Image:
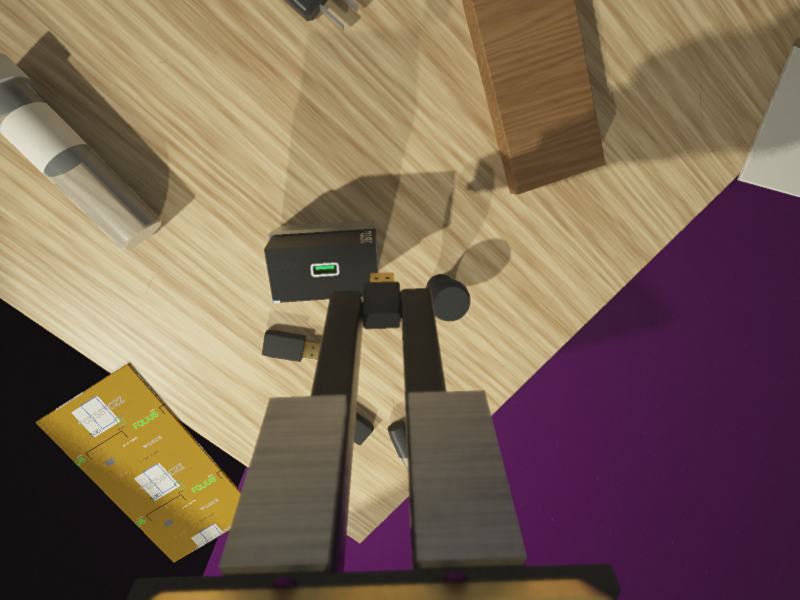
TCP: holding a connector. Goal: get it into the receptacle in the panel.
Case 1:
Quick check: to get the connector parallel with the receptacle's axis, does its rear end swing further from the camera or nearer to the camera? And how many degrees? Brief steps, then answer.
Tip at [382, 276]
30 mm back along its center line: [381, 310]
If it were straight, that would be at [386, 301]
The difference has a component of 9.5 px further from the camera
At about 2.03 px/mm, that's 9.5 / 2.03 = 4.7 mm
Its rear end leans asin(4.7 / 30) = 9° that way, so its tip points nearer to the camera
So: nearer, 9 deg
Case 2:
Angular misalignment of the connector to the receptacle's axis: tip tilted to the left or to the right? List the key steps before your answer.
Tip at [382, 276]
30 mm back along its center line: [381, 310]
If it were straight, that would be at [386, 301]
The difference has a component of 3.9 px to the left
At about 2.24 px/mm, that's 3.9 / 2.24 = 1.7 mm
Its rear end leans asin(1.7 / 30) = 3° that way, so its tip points to the right
So: right
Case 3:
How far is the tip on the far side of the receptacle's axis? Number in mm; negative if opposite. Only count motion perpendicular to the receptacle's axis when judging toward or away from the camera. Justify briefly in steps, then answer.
Tip at [382, 276], receptacle at [324, 269]
Gap along the axis ≈ 13.6 mm
Pushed straight in, it lands at [380, 267]
Its miss has a component of 3.9 px nearer to the camera
Scale that way ≈ 1.77 px/mm
Offset = 3.9 / 1.77 = 2.2 mm
So: -2.2
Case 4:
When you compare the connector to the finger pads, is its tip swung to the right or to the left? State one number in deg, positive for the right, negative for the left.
0
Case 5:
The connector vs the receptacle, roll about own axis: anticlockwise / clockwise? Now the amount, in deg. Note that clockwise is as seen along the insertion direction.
0 deg
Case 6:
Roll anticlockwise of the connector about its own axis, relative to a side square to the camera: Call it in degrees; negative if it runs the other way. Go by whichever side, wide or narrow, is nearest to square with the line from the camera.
4
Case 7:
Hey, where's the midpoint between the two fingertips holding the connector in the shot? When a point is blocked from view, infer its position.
[381, 303]
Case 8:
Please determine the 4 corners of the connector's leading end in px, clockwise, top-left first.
[370, 272], [394, 272], [394, 279], [370, 280]
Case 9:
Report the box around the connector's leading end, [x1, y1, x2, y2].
[370, 272, 394, 280]
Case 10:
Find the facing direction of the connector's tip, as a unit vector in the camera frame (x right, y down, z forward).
[-0.01, -0.55, 0.84]
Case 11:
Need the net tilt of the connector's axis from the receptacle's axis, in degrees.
10 deg
